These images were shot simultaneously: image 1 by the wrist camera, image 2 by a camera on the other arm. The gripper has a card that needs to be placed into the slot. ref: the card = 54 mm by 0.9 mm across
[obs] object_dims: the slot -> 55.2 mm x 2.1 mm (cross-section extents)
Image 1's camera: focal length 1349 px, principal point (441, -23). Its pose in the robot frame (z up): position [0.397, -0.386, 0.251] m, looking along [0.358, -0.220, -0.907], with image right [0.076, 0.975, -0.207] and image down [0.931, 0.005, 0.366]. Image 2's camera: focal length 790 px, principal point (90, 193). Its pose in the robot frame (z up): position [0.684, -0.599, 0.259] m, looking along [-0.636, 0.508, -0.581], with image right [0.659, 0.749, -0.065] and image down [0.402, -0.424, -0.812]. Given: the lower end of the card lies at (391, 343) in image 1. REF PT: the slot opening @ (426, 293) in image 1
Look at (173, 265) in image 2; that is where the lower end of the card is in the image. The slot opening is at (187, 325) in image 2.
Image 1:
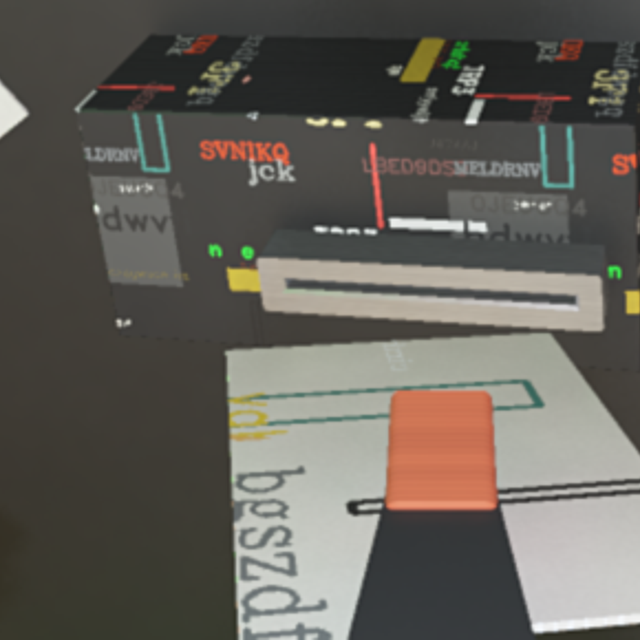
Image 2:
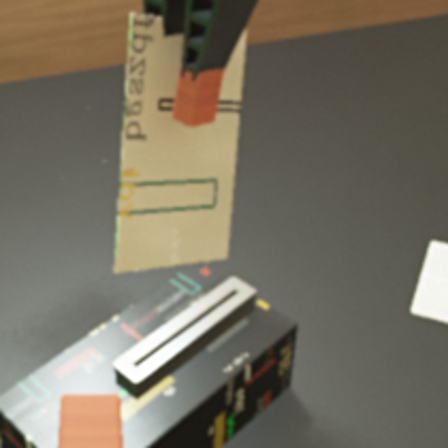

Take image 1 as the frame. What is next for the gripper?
Swing the card's rear end 15° left and 24° away from the camera, pivoting on its leading end. Roll it 4° counterclockwise, as seen from its rear end. Shift the card 3 mm right and 7 mm away from the camera. Then slide it straight in.
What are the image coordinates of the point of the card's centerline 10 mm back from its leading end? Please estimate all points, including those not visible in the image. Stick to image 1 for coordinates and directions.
(399, 365)
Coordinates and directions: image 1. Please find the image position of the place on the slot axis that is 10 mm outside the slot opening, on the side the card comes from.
(414, 326)
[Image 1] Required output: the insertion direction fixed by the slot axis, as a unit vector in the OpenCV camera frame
[0.21, -0.37, 0.91]
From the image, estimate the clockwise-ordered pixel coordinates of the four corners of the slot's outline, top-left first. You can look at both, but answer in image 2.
(132, 363), (234, 288), (238, 291), (136, 366)
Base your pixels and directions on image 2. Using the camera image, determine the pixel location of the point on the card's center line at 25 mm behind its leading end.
(178, 196)
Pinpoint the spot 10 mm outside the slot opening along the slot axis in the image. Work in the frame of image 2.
(188, 306)
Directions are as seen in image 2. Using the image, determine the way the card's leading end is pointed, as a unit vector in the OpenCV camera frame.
[-0.06, 0.99, 0.15]
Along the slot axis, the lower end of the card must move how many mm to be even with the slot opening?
25 mm
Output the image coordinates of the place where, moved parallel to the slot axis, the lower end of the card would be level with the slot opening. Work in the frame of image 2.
(174, 315)
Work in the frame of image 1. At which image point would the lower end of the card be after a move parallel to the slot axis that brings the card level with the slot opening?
(424, 260)
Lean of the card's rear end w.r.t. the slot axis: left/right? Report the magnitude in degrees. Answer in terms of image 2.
4° right
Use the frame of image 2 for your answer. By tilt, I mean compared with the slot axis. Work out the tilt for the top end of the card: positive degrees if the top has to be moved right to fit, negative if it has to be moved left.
-4°
